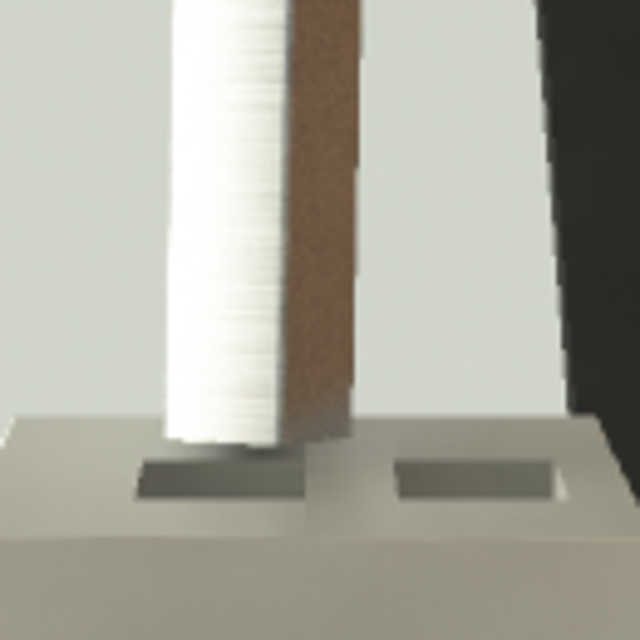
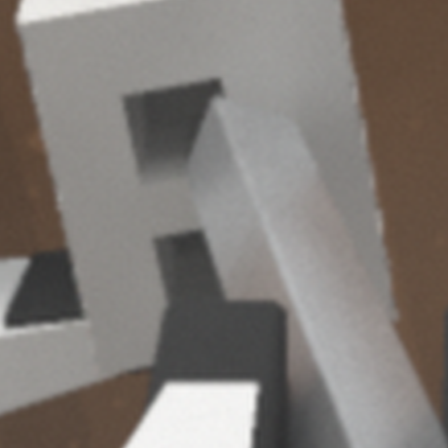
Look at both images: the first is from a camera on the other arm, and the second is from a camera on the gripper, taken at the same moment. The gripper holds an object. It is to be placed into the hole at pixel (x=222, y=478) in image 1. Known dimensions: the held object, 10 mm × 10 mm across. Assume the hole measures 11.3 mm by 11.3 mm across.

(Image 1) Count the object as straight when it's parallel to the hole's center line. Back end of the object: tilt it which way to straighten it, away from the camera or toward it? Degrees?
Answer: Toward the camera, 8°
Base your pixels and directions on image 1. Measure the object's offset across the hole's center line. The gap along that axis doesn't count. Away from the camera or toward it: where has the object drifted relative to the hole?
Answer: Away from it
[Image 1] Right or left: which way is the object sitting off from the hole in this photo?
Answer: right
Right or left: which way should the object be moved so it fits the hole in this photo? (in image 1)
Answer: left
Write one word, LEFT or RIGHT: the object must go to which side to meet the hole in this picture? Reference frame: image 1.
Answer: LEFT
